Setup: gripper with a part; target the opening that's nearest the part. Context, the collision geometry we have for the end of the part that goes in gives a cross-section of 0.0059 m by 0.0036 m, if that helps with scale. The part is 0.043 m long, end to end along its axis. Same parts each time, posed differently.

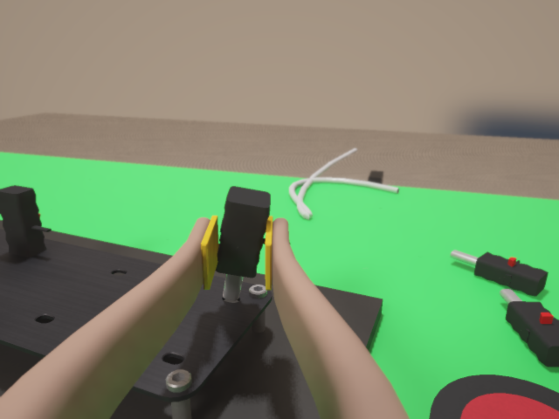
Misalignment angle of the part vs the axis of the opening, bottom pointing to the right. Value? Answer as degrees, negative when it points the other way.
-9
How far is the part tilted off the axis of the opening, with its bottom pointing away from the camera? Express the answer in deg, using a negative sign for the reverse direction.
16
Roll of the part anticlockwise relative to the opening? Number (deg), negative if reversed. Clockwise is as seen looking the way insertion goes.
23
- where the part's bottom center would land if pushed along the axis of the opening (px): (231, 298)

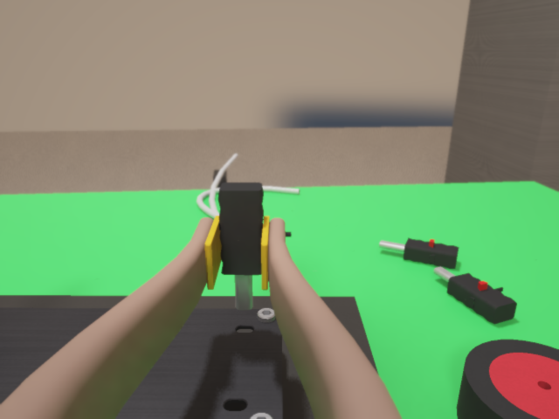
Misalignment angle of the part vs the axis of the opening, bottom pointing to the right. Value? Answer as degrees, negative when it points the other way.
0
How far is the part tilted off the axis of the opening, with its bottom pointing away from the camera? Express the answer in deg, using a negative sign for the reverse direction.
0
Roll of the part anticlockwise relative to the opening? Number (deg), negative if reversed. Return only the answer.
0
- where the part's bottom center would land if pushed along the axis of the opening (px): (244, 328)

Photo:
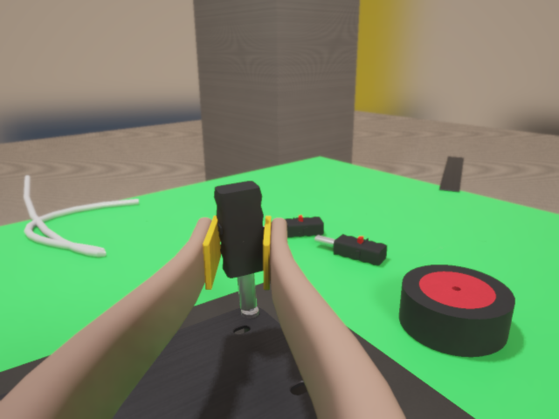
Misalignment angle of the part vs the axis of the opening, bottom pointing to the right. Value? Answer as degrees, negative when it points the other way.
3
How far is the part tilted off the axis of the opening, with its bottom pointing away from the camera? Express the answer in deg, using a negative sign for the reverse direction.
0
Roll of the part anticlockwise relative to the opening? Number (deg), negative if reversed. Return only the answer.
-13
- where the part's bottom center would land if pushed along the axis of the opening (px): (249, 332)

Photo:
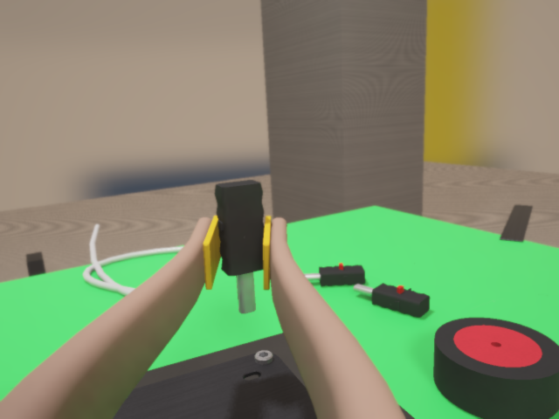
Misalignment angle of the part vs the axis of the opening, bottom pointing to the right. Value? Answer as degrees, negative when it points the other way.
0
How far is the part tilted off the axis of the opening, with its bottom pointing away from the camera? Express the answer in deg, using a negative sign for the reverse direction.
0
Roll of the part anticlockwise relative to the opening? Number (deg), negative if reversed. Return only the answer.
0
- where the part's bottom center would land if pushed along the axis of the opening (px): (252, 374)

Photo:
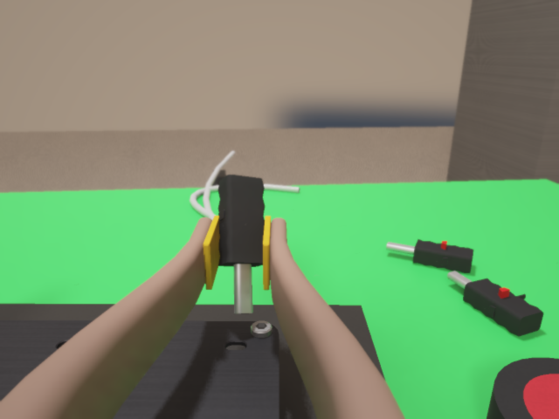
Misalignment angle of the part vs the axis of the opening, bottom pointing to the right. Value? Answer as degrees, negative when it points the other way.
-1
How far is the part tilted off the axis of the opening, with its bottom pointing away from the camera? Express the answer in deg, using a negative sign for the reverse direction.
-35
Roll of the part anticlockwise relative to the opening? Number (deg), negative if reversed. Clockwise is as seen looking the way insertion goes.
28
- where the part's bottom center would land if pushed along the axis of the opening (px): (244, 333)

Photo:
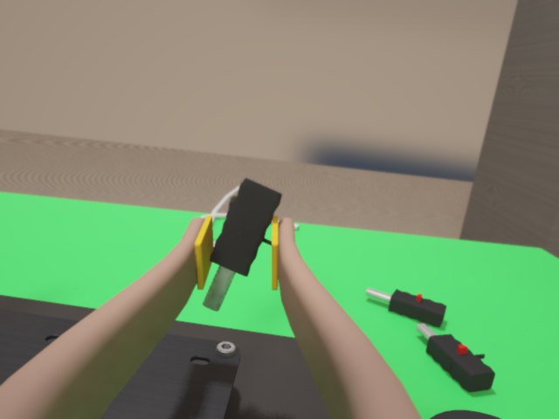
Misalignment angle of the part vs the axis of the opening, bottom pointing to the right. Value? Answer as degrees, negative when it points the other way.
-19
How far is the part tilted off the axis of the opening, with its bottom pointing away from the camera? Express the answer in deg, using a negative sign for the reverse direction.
-9
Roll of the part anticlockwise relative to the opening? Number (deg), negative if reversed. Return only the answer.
0
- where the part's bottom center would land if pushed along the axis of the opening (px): (206, 360)

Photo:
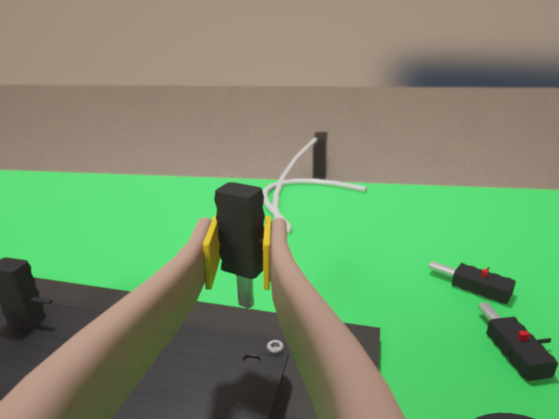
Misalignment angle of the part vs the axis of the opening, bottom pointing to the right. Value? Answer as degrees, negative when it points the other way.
0
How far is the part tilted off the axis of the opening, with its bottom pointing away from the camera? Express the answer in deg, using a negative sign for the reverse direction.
0
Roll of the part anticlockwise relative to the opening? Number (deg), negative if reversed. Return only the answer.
-14
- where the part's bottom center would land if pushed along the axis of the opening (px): (249, 361)

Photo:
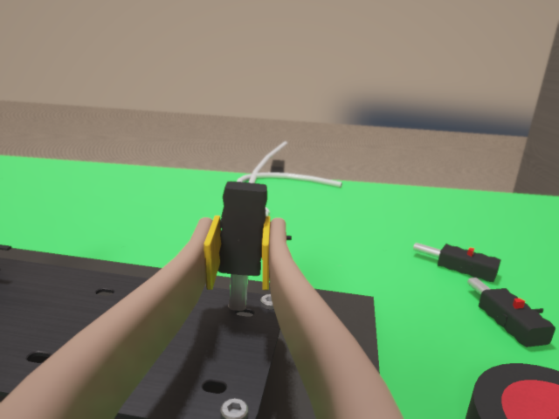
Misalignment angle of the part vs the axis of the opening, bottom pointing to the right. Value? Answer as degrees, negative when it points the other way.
-2
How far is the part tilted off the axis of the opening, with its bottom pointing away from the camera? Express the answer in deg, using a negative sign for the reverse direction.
-2
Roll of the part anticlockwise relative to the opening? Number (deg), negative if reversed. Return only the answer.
9
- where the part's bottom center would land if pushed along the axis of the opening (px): (237, 308)
